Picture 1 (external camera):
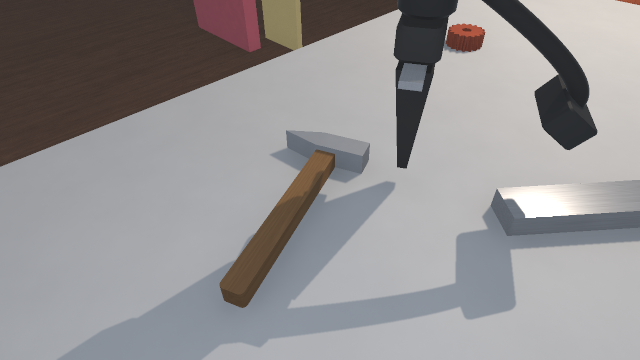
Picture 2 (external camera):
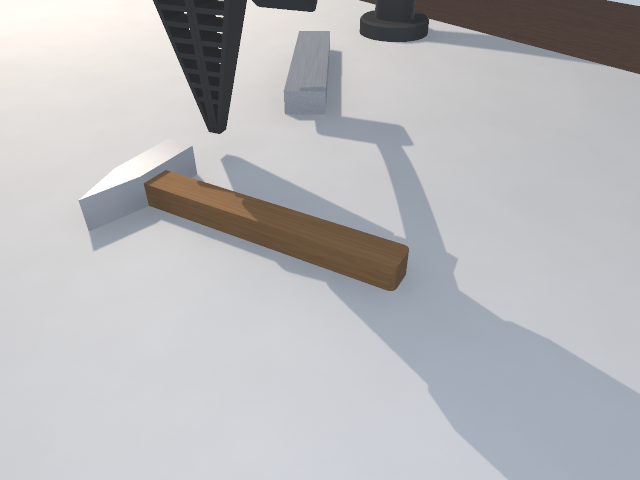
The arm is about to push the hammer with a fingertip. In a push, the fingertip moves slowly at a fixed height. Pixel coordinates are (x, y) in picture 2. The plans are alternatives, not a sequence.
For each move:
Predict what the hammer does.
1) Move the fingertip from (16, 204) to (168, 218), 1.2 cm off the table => It slides, and turns counterclockwise by about 55° (seen from above).
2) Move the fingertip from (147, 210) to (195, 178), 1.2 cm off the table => It slides, and turns counterclockwise by about 40° (seen from above).
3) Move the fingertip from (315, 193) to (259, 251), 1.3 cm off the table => It slides, and turns clockwise by about 20° (seen from above).
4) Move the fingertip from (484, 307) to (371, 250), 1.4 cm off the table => It slides along with almost no turn.
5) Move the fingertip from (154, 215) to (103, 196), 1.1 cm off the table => It slides, and turns clockwise by about 25° (seen from above).
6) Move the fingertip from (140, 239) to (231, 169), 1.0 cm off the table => It slides, and turns counterclockwise by about 60° (seen from above).
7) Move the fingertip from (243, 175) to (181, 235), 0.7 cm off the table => It slides, and turns clockwise by about 45° (seen from above).
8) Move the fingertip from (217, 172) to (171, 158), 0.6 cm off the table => It slides, and turns counterclockwise by about 35° (seen from above).
